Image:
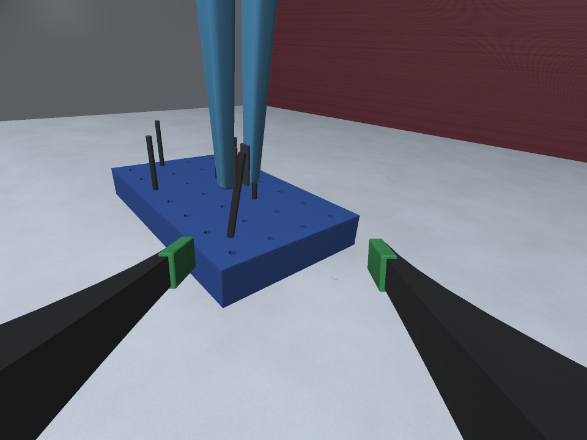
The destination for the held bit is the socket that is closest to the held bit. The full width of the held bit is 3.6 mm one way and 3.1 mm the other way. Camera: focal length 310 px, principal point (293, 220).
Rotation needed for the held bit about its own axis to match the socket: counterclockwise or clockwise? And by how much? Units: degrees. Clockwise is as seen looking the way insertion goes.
Unclear from this view: somewhere between 19° clockwise and 39° counterclockwise. A closer look or another angle would help.

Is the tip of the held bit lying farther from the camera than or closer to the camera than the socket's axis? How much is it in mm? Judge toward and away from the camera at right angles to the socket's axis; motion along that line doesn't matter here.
Farther, 1.7 mm

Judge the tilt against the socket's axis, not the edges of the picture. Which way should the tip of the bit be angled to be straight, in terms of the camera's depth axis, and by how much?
Away from the camera, 4°

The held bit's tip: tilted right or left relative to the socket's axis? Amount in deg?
Left, 8°

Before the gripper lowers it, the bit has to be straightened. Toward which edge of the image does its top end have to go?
Left
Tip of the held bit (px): (230, 236)
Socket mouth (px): (232, 252)
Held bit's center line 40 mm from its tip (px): (241, 156)
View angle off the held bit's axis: 65°
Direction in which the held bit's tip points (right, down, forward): [-0.20, 0.92, 0.35]
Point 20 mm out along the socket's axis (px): (232, 216)
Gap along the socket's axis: 8.1 mm
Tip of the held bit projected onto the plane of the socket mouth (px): (230, 250)
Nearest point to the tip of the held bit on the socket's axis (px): (232, 238)
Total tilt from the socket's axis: 9°
